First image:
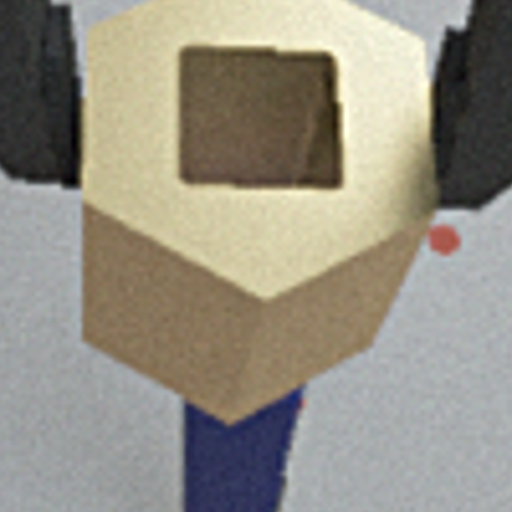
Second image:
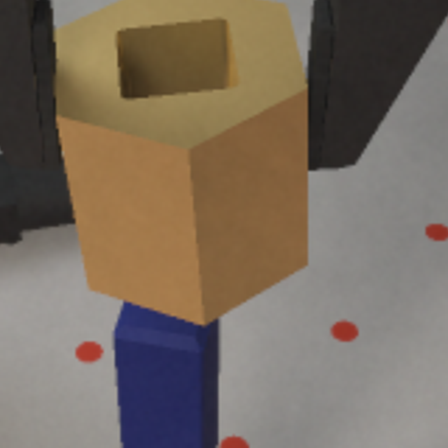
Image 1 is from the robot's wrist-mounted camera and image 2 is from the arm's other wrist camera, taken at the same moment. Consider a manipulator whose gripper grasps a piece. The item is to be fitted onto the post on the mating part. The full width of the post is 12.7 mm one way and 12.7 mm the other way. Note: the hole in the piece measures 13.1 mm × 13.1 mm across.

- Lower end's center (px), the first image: [226, 269]
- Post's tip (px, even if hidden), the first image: [255, 330]
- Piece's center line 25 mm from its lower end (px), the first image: [255, 137]
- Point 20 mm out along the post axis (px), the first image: [265, 248]
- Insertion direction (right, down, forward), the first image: [-0.05, 0.39, 0.92]
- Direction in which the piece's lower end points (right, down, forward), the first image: [-0.11, 0.40, 0.91]
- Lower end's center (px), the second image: [192, 234]
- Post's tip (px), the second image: [167, 303]
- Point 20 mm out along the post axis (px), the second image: [164, 197]
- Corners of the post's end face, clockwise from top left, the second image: [139, 270], [213, 282], [197, 339], [120, 326]
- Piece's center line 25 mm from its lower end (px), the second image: [178, 81]
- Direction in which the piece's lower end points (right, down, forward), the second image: [0.08, 0.71, 0.70]
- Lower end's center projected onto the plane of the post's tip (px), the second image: [192, 305]
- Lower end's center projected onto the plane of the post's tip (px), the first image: [222, 324]
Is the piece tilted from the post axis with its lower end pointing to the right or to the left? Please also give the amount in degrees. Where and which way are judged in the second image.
Right, 4 degrees
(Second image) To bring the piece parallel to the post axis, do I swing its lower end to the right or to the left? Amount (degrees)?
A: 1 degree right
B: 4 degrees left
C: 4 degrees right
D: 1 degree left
B
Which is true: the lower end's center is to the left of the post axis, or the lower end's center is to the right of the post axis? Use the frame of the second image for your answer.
Right
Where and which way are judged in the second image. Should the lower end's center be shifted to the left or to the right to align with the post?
Left
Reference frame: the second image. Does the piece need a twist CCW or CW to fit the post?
It needs a 17° twist CW.
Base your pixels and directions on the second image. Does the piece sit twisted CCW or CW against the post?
It sits twisted 17° CCW.
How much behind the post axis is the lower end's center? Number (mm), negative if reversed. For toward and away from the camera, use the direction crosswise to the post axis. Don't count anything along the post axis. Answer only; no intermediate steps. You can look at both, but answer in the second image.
-0.4
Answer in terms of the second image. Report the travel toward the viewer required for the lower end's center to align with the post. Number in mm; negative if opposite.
-0.4
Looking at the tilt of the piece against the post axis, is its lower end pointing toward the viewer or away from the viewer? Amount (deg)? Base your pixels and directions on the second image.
Away, 1 degree
